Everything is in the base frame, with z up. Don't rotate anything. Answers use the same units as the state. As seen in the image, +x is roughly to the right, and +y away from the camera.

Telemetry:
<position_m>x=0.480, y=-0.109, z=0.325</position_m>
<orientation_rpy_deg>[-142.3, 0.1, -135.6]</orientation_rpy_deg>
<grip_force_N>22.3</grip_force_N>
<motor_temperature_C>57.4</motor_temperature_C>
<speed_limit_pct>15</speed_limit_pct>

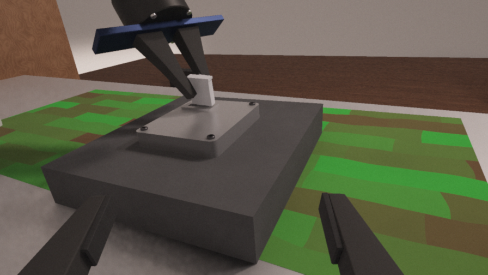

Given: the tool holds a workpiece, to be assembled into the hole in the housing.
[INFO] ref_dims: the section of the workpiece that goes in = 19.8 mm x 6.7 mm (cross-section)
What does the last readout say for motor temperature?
57.4 C

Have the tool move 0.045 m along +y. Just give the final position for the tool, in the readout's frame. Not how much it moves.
x=0.480, y=-0.064, z=0.325
